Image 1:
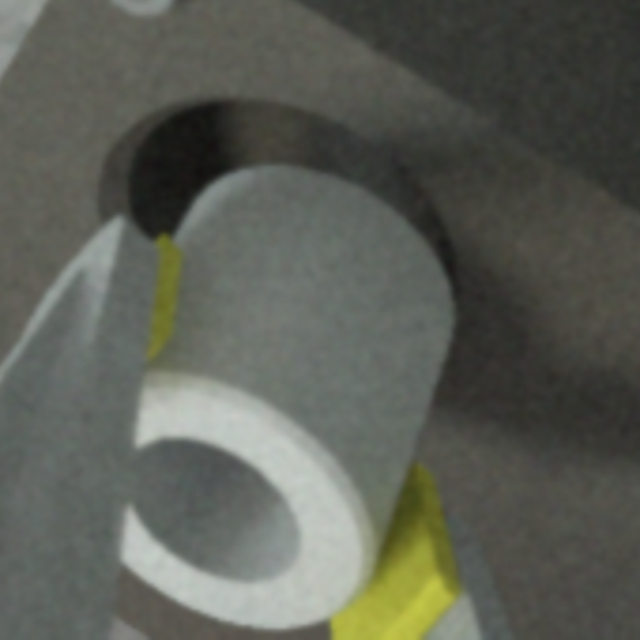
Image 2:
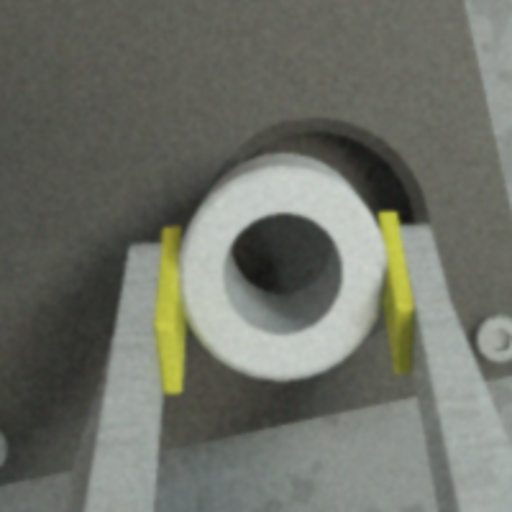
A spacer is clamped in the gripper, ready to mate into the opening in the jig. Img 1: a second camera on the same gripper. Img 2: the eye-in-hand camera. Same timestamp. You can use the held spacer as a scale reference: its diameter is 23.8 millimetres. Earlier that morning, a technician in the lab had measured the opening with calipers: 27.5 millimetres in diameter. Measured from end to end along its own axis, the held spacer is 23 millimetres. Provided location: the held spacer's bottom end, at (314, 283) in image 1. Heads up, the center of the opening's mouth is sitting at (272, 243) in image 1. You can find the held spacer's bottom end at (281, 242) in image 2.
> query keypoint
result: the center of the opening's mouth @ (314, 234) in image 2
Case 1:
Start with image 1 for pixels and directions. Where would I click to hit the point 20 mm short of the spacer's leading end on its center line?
(226, 476)

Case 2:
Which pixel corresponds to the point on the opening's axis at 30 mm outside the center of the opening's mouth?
(151, 570)

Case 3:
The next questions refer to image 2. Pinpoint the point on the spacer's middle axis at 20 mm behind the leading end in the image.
(283, 268)

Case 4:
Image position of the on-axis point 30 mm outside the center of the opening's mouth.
(300, 276)

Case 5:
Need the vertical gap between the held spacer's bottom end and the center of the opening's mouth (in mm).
1.2 mm

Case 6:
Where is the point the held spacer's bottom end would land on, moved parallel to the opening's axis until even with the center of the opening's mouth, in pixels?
(282, 241)

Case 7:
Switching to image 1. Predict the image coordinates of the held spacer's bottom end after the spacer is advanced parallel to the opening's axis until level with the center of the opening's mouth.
(318, 271)

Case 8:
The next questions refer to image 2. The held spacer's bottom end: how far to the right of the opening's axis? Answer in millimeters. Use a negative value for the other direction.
-4.4

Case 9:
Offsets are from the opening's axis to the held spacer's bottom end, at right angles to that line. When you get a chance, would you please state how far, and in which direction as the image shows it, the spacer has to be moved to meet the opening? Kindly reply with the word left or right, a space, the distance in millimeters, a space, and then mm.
right 4.4 mm

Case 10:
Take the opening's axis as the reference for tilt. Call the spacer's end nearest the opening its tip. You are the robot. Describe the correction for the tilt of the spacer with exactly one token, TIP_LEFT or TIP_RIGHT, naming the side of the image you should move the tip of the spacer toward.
TIP_RIGHT

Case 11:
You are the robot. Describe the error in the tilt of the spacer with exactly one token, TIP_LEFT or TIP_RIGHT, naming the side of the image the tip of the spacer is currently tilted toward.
TIP_LEFT

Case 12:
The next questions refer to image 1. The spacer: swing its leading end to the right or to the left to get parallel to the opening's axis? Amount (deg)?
Left, 5 deg

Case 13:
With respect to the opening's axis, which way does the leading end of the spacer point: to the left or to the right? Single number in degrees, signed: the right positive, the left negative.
5
